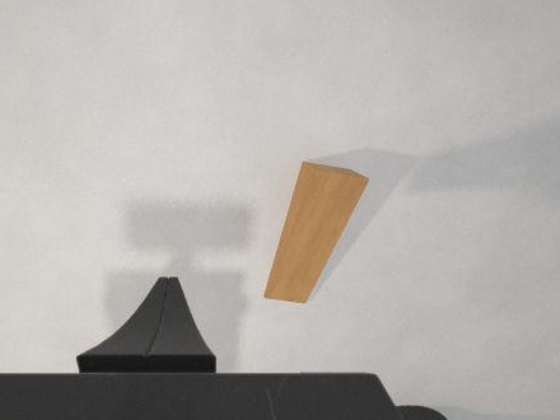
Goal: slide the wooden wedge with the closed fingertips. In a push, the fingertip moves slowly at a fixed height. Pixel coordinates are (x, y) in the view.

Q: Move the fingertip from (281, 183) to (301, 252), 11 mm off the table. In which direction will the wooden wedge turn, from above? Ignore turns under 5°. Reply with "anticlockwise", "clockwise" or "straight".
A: anticlockwise
